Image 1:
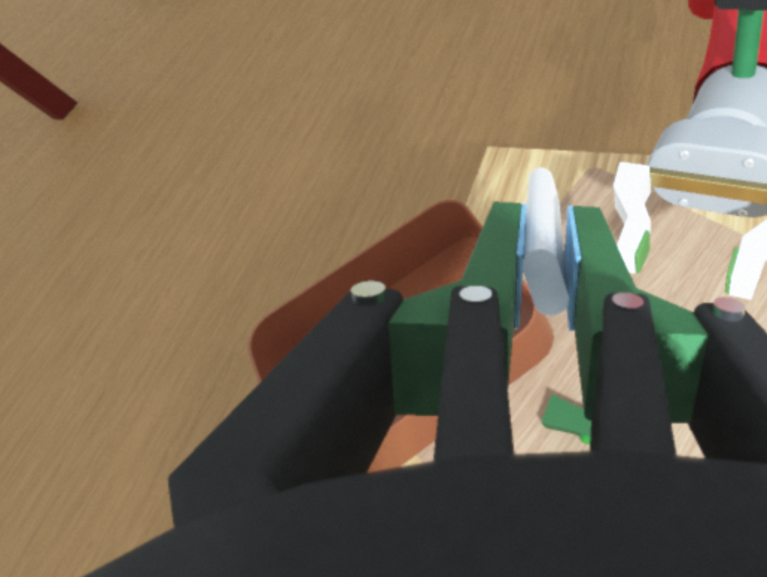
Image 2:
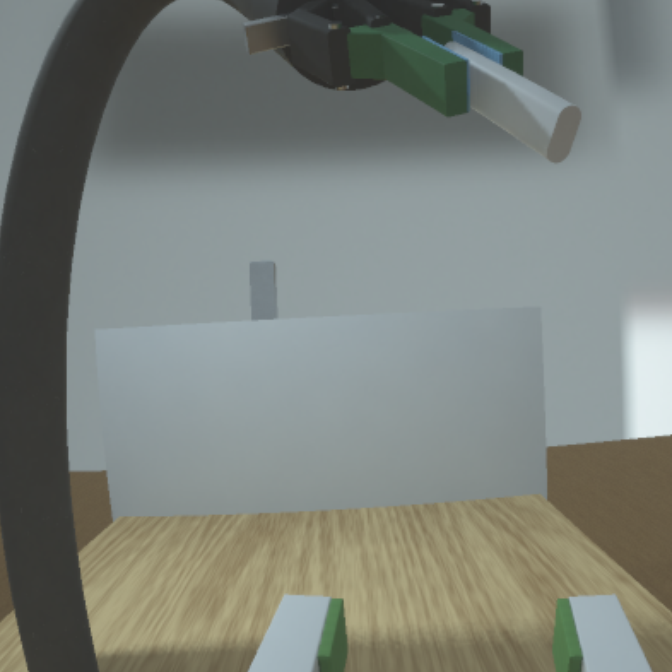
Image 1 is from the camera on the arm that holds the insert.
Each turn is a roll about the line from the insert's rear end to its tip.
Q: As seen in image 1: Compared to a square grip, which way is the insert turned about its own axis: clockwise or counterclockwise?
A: Counterclockwise
